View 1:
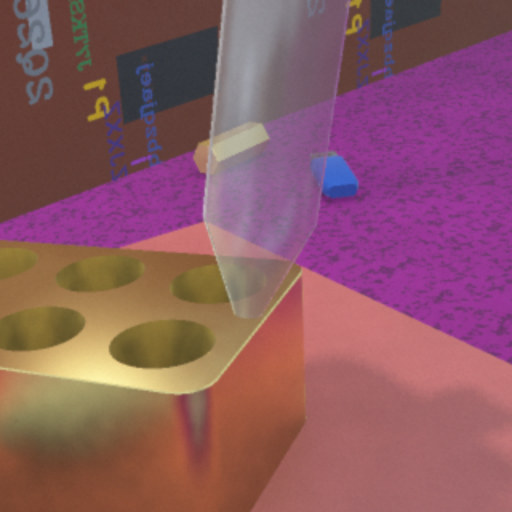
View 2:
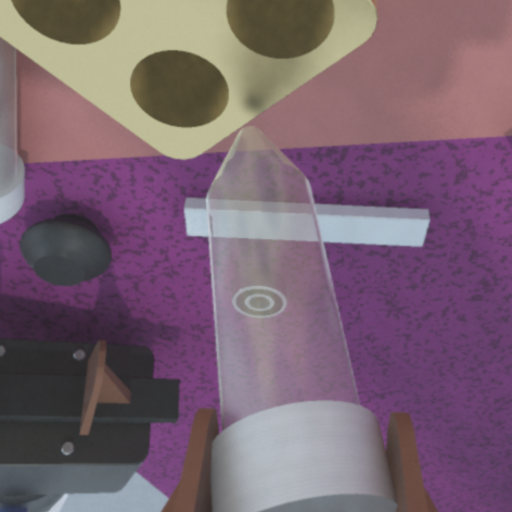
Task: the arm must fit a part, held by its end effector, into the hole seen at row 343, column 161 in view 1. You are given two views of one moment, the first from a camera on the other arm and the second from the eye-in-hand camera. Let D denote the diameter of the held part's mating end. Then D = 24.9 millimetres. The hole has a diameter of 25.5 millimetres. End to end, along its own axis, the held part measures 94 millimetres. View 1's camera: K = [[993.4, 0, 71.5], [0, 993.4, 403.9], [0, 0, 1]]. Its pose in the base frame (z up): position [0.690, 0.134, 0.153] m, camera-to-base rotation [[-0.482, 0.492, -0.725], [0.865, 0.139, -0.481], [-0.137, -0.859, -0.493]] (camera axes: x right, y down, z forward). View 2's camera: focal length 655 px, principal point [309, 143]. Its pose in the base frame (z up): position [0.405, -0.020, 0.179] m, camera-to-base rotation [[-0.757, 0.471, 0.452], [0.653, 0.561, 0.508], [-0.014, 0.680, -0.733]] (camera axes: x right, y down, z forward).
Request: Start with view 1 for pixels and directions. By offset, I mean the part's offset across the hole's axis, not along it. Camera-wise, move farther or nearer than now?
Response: Farther
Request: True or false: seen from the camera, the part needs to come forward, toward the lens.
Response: False
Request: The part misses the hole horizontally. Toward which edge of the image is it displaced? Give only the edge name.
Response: right
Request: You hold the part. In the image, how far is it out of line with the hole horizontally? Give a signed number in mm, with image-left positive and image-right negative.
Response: -20.4 mm
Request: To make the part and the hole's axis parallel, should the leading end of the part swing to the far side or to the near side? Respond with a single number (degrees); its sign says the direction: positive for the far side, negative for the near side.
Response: 4
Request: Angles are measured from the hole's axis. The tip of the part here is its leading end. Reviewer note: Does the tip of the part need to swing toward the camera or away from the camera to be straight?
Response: The tip needs to swing 4° away from the camera.
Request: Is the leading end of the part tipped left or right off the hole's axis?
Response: left
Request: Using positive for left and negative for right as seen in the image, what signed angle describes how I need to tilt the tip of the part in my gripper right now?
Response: -10°
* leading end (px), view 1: [247, 313]
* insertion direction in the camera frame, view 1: [0.14, 0.86, 0.49]
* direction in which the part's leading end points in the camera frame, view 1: [-0.03, 0.89, 0.45]
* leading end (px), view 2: [249, 135]
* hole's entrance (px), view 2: [179, 90]
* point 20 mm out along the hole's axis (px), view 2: [166, 143]
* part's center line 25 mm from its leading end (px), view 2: [260, 206]
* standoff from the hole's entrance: 6.2 mm
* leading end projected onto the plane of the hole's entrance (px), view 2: [251, 119]
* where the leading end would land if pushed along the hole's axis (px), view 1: [248, 337]
